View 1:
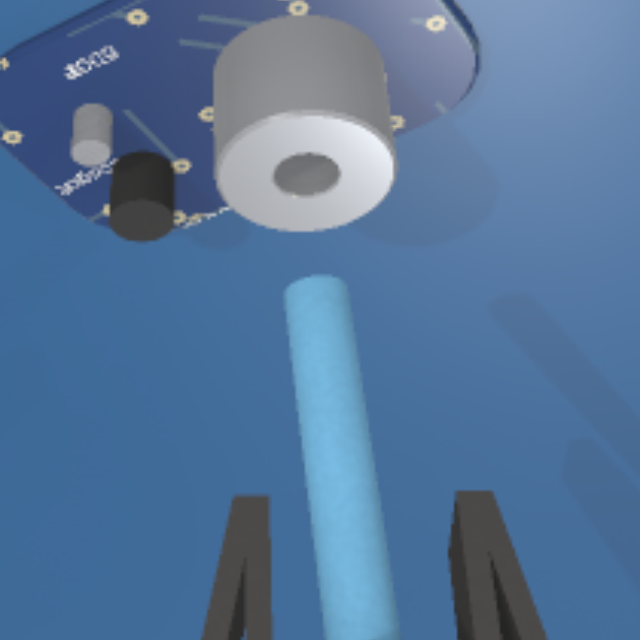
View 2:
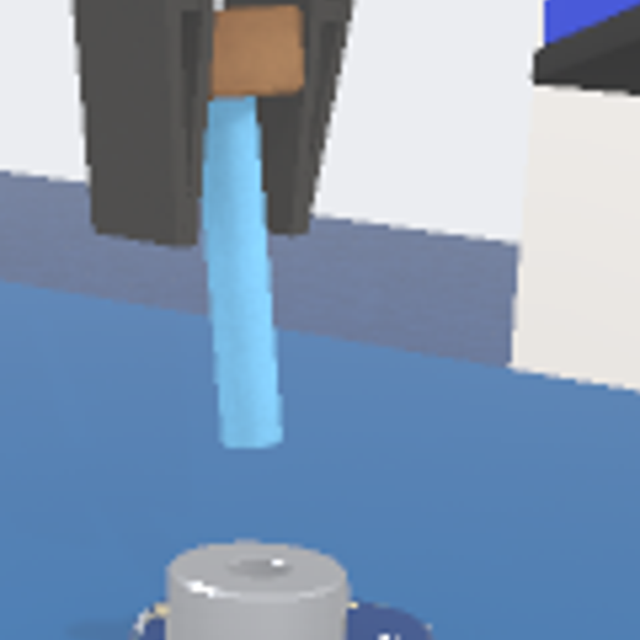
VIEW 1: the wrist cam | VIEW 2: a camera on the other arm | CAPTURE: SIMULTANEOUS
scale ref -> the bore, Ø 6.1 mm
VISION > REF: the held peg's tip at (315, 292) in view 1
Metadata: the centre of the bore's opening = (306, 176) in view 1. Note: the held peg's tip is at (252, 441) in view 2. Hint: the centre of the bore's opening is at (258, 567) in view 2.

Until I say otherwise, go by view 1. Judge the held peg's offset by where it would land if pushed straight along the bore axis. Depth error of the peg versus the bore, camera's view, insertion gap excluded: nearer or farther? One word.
farther
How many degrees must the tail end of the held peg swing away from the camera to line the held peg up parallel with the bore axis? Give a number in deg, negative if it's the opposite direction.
-7
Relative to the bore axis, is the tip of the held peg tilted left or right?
left
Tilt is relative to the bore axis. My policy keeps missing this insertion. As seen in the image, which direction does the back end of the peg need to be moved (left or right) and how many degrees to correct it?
Left, 3 degrees
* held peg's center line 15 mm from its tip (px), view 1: (337, 453)
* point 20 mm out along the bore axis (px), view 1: (321, 357)
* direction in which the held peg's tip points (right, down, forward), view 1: [-0.10, -0.73, 0.67]
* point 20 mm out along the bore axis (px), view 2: (268, 364)
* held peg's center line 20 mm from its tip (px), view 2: (234, 231)
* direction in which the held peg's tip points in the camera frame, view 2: [0.06, 0.97, 0.25]
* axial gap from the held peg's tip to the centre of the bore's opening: 1.23 cm
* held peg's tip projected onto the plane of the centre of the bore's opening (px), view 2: (246, 564)
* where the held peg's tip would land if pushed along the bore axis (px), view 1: (307, 185)
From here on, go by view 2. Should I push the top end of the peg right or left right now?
Right
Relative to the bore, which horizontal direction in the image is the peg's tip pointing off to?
Right
